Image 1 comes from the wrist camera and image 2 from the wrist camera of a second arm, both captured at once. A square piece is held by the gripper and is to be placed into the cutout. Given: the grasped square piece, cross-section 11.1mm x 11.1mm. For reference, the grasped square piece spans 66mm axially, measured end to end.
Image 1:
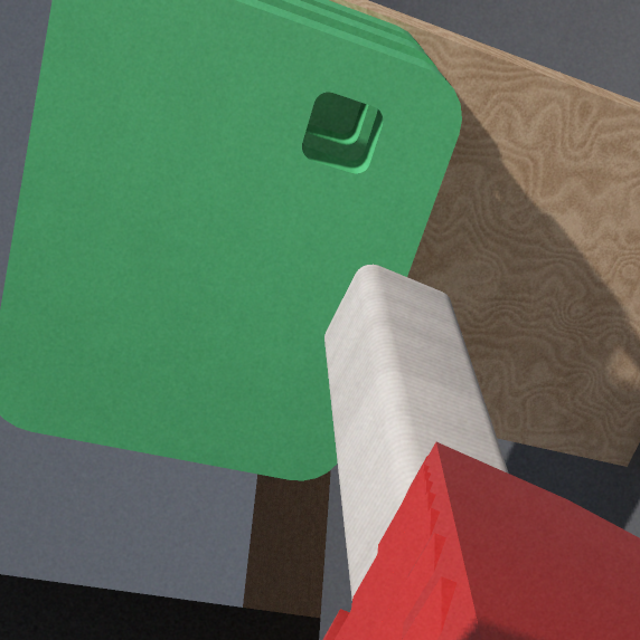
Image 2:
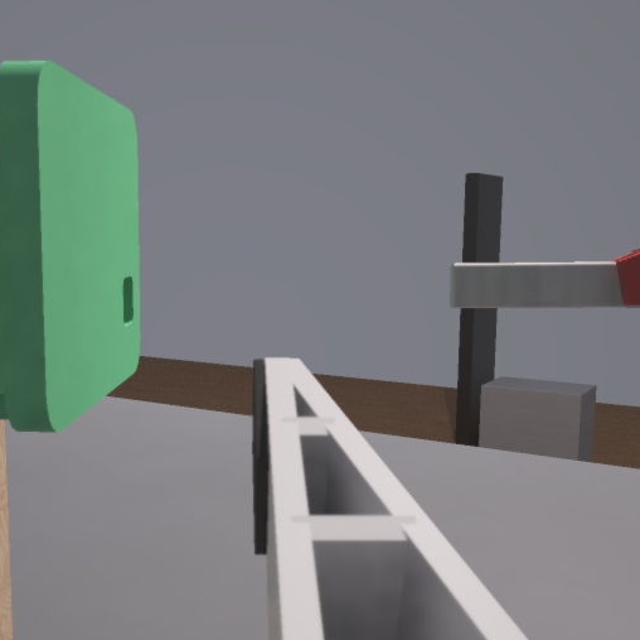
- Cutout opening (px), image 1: (342, 133)
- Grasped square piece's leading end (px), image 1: (388, 322)
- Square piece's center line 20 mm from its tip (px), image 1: (410, 426)
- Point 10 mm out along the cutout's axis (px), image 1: (348, 150)
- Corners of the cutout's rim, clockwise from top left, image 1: (318, 88), (387, 111), (365, 177), (298, 156)
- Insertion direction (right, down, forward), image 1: [-0.21, -0.53, 0.82]
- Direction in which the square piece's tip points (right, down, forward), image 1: [-0.18, -0.56, 0.81]
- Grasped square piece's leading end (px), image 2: (452, 286)
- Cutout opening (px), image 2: (128, 300)
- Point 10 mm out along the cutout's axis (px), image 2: (165, 301)
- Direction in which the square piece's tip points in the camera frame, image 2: [-0.99, 0.00, 0.14]
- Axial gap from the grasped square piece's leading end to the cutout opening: 84.8 mm
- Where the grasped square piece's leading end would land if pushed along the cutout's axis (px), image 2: (129, 283)
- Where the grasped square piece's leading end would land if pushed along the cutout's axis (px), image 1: (323, 112)
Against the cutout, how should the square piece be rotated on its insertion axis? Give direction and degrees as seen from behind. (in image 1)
Anticlockwise 7°
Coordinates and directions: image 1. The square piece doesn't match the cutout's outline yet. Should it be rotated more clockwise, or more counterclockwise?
It should be rotated more counterclockwise.
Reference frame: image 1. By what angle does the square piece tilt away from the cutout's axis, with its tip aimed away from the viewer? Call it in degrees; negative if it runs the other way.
-2
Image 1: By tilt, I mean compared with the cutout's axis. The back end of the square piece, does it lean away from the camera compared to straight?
Yes
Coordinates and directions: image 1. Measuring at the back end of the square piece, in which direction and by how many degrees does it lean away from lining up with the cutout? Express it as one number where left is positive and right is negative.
+2°
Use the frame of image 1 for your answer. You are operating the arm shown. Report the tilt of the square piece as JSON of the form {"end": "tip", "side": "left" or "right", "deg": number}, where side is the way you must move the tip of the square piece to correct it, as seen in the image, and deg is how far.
{"end": "tip", "side": "left", "deg": 2}
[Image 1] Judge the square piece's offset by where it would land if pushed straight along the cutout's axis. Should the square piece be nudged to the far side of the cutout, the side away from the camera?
Yes
